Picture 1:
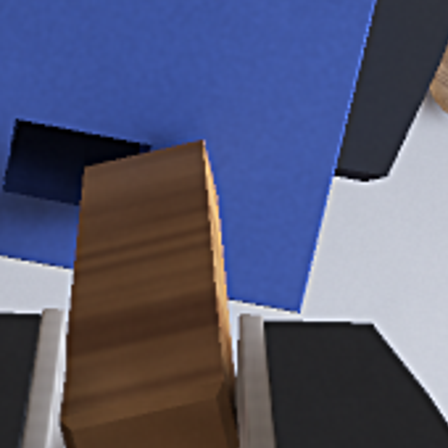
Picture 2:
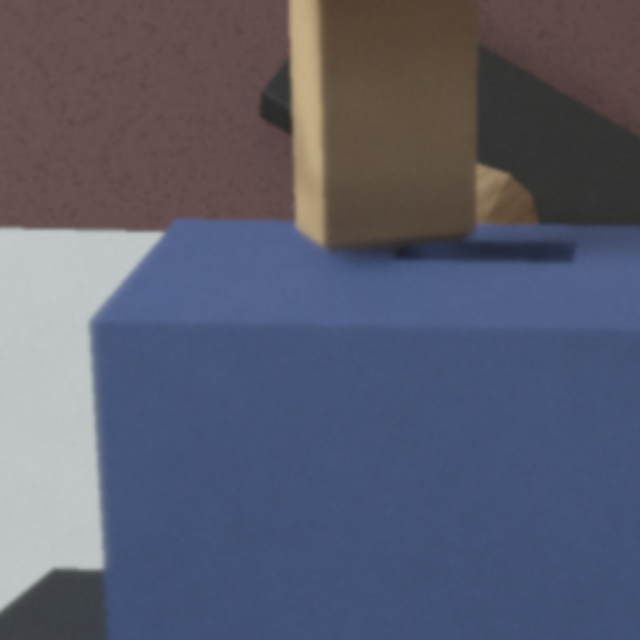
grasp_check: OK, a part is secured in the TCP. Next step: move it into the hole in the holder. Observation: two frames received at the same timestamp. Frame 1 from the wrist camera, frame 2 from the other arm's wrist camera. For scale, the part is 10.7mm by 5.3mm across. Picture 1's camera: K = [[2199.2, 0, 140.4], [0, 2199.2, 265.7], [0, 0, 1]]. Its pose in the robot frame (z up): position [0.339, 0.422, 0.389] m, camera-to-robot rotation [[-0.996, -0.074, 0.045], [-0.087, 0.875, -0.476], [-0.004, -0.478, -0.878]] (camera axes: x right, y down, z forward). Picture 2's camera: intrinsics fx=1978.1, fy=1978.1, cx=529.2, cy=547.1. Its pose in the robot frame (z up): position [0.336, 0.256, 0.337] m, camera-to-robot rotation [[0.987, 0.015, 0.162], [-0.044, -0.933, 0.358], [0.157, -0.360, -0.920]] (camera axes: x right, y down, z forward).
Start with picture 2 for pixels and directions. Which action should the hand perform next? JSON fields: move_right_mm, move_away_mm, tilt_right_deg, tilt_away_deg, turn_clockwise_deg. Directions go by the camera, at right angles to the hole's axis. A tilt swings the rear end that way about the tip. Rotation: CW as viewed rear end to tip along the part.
{"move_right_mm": 6.7, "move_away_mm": 0.3, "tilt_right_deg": 0, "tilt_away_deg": 2, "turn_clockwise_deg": 25}
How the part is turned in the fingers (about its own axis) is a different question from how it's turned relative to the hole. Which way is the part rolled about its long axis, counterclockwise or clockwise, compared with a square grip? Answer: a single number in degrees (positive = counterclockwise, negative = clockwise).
+15
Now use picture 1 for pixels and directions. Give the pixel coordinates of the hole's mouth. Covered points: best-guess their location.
(76, 168)
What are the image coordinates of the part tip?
(150, 179)
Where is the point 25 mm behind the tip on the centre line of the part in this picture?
(150, 267)
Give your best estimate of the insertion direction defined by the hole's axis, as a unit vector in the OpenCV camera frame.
[0.02, -0.35, 0.94]
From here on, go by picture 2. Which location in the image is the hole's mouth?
(486, 251)
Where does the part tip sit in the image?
(386, 240)
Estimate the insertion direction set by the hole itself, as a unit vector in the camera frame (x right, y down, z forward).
[-0.02, 0.94, 0.34]
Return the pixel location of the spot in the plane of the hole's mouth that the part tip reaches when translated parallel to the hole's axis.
(386, 251)
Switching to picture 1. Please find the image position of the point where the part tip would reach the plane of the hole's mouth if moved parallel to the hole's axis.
(151, 177)
